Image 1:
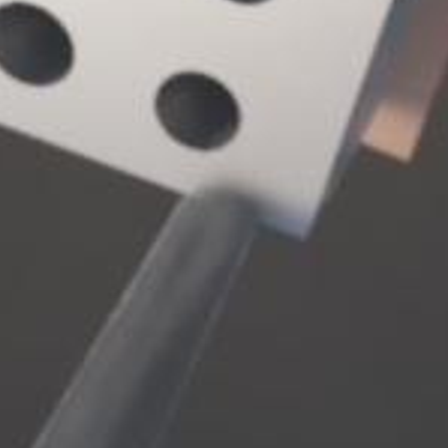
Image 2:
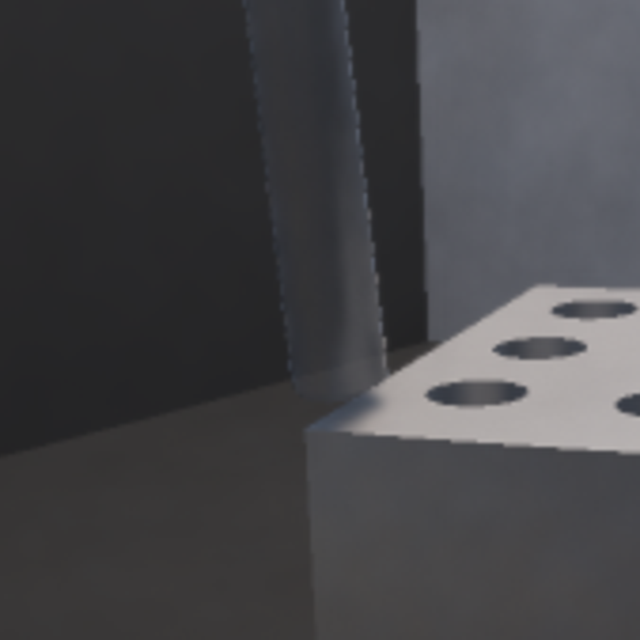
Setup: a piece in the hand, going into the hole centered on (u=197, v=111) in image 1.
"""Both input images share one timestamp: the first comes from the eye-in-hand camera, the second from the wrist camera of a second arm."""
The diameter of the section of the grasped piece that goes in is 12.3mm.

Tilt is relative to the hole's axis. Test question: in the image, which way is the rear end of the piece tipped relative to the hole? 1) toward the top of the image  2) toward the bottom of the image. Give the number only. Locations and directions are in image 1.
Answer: 2
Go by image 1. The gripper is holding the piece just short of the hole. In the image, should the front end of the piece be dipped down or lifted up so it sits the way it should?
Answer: down
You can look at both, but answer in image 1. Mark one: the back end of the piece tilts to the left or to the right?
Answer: right
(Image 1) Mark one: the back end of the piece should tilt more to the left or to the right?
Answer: left
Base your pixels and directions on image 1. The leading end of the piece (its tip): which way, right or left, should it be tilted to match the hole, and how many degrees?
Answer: Right, 2°
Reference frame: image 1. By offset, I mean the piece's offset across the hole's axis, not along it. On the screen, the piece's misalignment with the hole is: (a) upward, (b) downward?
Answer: (b) downward
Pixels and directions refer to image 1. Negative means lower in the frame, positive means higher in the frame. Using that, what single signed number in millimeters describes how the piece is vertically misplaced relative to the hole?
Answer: -17 mm
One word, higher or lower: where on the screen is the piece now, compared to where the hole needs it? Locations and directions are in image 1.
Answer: lower
